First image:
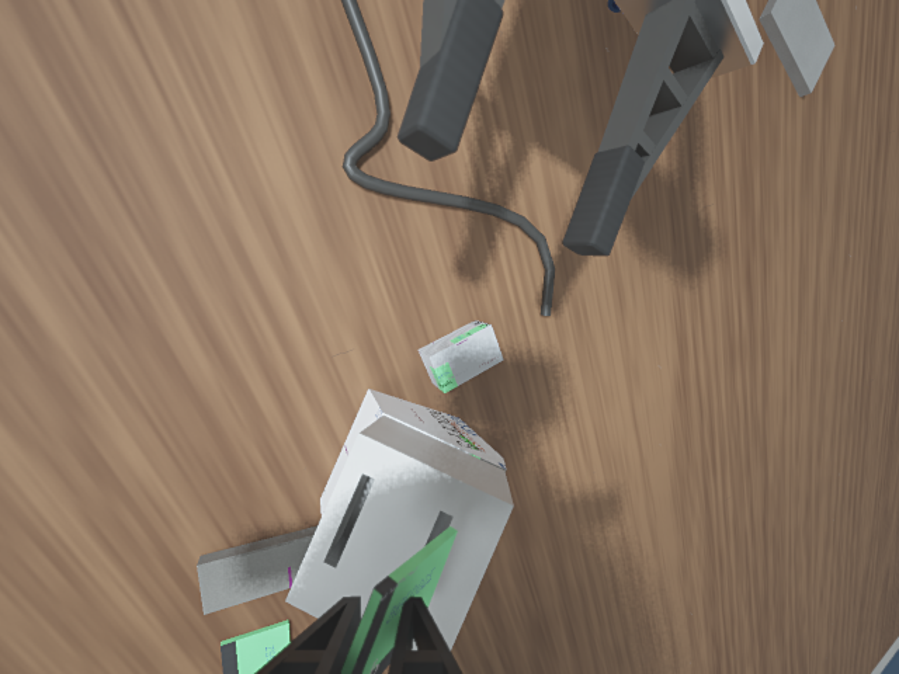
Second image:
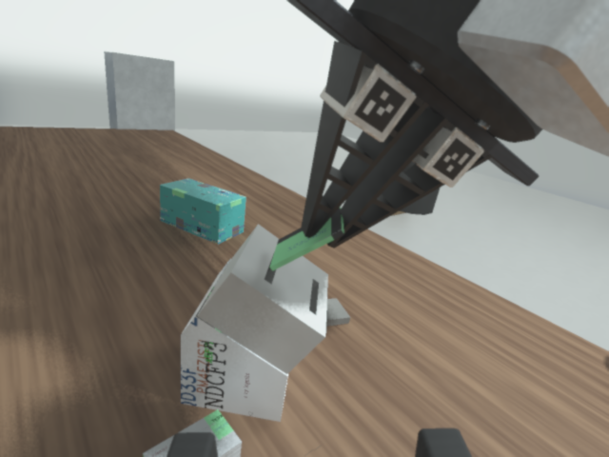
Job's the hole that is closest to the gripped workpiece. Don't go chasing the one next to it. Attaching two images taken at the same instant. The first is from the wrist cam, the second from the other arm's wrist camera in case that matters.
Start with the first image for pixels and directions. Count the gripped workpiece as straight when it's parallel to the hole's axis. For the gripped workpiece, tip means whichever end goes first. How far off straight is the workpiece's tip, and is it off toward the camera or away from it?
6°, away from the camera
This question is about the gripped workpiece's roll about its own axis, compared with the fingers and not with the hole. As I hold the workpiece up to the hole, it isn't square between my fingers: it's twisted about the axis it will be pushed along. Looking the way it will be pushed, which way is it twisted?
Clockwise
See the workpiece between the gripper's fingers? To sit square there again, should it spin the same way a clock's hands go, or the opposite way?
It should spin the opposite way to a clock's hands, by 24°.
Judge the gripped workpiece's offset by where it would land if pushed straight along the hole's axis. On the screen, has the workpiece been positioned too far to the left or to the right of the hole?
It has been positioned too far to the right.
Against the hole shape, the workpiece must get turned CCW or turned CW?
CW
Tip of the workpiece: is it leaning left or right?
Right.
